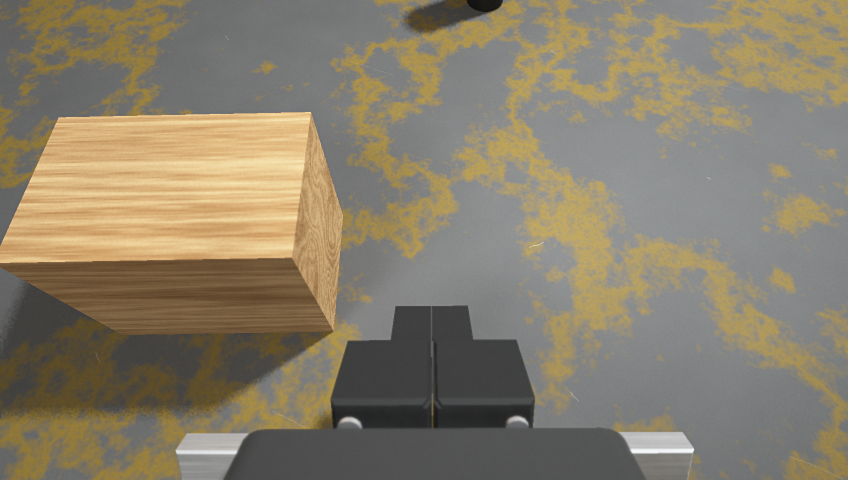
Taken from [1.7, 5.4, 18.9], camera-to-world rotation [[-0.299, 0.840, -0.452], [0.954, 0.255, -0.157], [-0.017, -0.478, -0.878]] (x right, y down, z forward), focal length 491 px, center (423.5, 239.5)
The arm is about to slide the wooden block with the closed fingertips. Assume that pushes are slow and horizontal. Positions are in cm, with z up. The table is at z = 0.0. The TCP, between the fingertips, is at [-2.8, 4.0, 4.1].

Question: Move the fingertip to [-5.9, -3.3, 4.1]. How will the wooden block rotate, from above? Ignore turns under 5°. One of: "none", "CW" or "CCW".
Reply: CCW

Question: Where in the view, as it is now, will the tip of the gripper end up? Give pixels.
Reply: [265, 198]

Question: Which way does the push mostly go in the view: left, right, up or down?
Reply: left

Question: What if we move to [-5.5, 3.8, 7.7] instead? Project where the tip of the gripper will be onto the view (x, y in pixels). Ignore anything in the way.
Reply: [456, 202]

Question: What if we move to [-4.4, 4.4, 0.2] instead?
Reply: [455, 332]
